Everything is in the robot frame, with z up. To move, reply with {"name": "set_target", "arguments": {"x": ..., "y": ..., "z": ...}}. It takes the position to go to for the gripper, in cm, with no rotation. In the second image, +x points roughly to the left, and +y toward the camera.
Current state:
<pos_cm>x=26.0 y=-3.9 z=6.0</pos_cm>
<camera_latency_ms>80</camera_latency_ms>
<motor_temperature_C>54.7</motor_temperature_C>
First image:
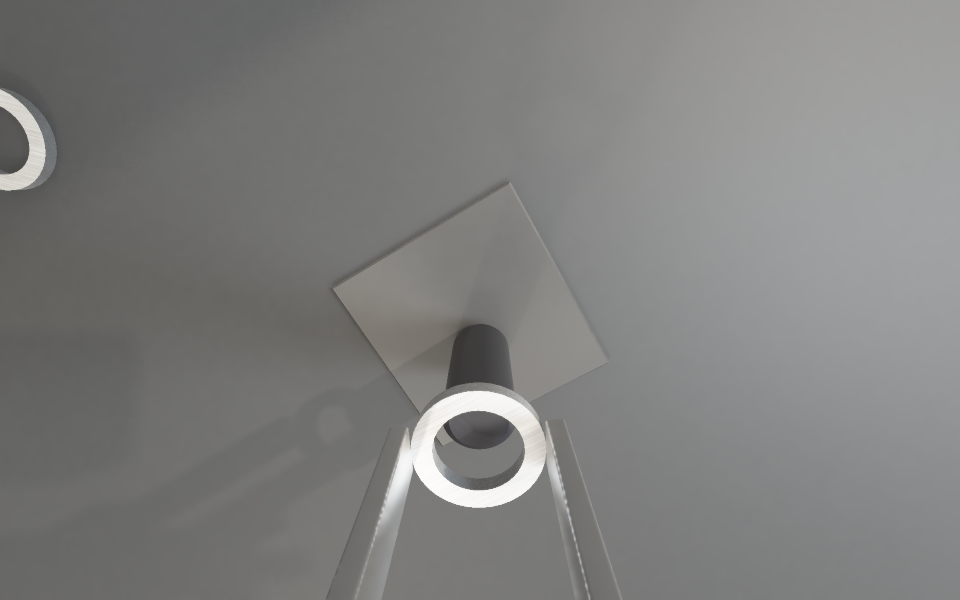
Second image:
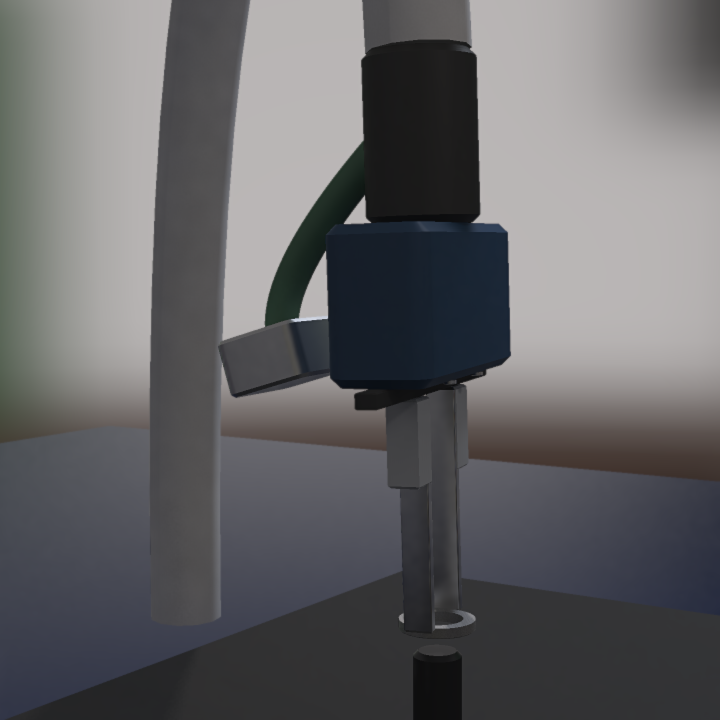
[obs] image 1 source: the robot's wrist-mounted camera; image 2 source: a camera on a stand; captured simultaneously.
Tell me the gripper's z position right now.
6.0 cm
